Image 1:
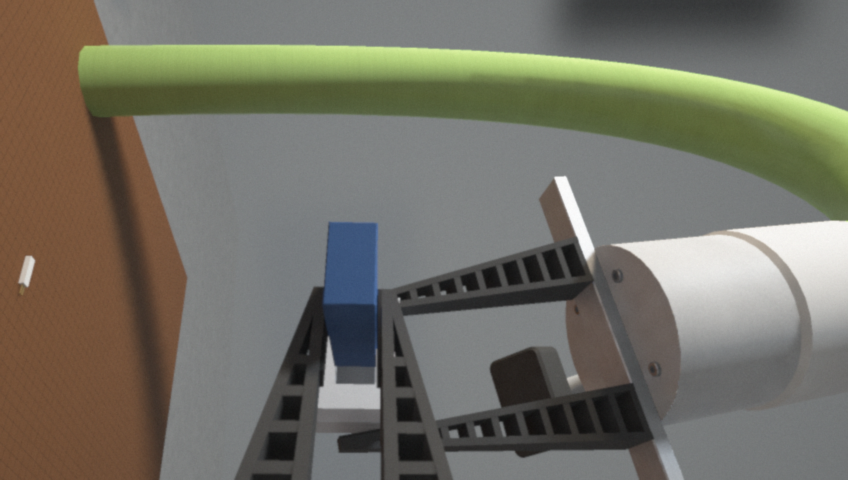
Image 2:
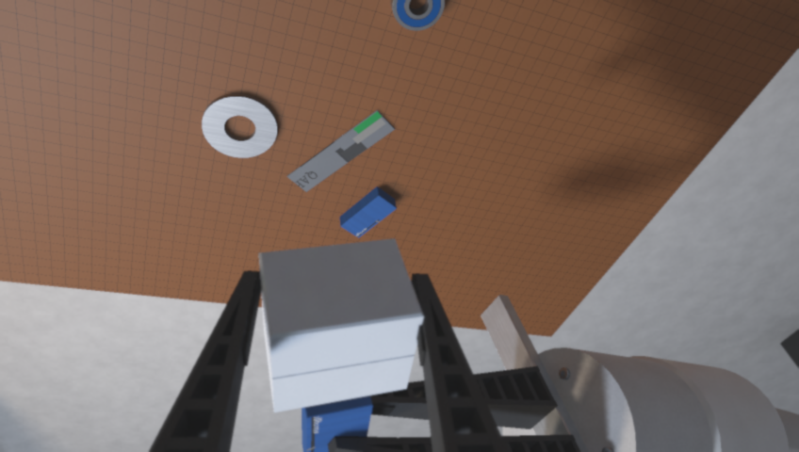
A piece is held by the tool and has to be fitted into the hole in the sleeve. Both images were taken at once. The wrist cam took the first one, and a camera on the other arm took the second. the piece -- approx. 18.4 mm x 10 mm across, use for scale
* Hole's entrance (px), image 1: x=356, y=350
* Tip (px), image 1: x=356, y=331
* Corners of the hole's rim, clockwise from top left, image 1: x=338, y=317, x=376, y=318, x=375, y=384, x=334, y=383
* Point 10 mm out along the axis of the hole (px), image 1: x=356, y=337
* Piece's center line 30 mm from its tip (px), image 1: x=352, y=279
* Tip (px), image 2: x=336, y=395
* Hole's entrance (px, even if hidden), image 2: x=333, y=358
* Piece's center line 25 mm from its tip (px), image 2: x=333, y=434
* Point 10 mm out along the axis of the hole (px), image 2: x=331, y=379
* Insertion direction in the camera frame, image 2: [0.12, -0.73, -0.68]
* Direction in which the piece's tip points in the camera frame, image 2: [0.12, -0.70, -0.71]
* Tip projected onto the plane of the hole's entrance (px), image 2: x=340, y=357
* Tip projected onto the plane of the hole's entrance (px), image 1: x=356, y=356
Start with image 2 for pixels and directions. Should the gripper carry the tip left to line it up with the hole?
Yes
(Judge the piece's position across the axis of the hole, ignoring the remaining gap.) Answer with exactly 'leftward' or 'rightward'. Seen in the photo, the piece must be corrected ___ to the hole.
leftward
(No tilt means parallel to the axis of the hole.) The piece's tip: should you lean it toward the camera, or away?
away
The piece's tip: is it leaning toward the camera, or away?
toward
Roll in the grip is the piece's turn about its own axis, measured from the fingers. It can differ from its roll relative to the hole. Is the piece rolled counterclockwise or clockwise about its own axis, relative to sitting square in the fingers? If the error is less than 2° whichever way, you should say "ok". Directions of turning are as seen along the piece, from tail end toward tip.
ok
